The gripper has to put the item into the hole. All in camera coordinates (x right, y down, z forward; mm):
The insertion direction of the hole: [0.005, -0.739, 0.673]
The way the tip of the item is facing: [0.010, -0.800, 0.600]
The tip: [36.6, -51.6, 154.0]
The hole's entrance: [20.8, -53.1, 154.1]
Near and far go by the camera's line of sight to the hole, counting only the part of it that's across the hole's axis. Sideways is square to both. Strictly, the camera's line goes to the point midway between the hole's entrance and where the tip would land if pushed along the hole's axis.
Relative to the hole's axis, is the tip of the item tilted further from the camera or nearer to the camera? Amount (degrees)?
Nearer, 5 degrees

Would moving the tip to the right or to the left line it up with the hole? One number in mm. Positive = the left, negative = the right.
14.6

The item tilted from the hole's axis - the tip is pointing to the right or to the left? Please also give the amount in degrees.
Right, 2 degrees

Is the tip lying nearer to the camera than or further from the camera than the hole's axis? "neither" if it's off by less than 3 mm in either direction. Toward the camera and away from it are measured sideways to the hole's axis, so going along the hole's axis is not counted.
Further
